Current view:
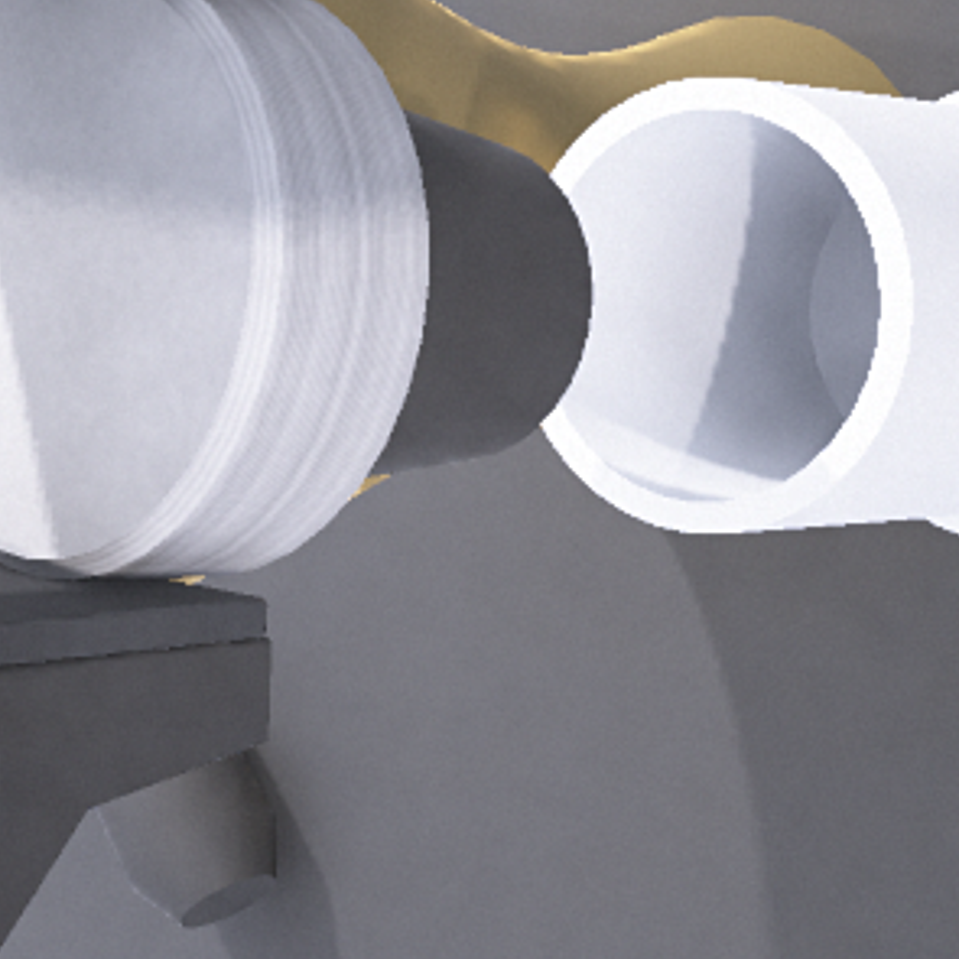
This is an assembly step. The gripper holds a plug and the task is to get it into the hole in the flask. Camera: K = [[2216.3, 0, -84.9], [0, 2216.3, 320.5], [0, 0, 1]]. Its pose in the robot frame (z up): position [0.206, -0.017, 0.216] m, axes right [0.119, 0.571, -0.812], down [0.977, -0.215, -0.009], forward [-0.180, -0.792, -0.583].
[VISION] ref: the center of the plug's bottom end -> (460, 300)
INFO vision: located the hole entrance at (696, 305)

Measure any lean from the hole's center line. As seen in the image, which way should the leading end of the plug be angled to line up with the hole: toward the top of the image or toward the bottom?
top

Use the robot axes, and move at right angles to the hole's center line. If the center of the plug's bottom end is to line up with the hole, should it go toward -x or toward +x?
+x

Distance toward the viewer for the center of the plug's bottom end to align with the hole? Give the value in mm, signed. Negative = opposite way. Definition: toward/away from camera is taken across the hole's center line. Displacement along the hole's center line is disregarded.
6.4

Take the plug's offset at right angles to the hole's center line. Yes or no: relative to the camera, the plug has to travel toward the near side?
Yes

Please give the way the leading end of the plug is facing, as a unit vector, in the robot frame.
[0.04, -0.01, -1.00]

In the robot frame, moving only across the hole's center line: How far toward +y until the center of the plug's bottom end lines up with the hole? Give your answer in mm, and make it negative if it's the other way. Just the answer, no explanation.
6.2

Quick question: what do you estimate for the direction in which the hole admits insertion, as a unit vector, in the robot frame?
[0.00, 0.00, -1.00]
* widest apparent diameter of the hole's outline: 393 px
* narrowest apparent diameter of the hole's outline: 342 px
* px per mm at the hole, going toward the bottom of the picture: 16.7
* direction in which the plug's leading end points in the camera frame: [0.81, 0.05, 0.58]
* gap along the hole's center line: 13.7 mm
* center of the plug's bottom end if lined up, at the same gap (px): (548, 302)
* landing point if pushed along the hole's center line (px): (607, 303)
